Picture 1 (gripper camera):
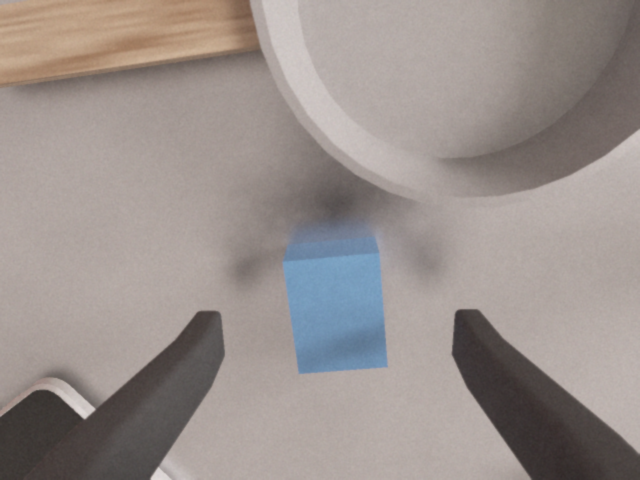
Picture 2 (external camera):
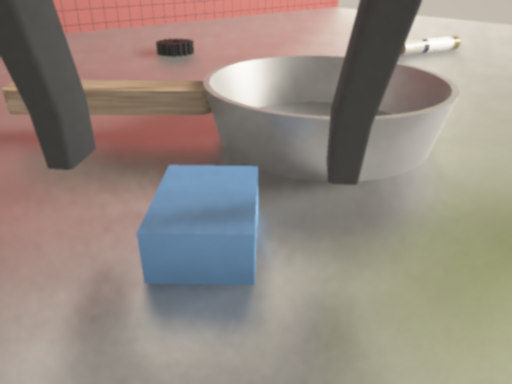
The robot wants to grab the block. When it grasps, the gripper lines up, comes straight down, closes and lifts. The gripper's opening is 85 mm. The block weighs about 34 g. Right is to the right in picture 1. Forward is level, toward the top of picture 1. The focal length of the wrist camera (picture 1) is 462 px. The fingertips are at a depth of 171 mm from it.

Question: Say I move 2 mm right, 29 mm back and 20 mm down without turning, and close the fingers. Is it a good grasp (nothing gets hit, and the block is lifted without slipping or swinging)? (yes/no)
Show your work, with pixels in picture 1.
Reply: Open fingertips: (243, 370) and (440, 370)
Their height above the table: 12 mm
Way in: clear.
The fingers overlap it by 8 mm from their tips.
Width at the pads: 36 mm
Once gripped, the pads press on it head-on.
Weight: about 34 g
Center of mass: (337, 305), 24 mm horizontally from the middle of where it's gripped
The pads can hold that.
Answer: yes
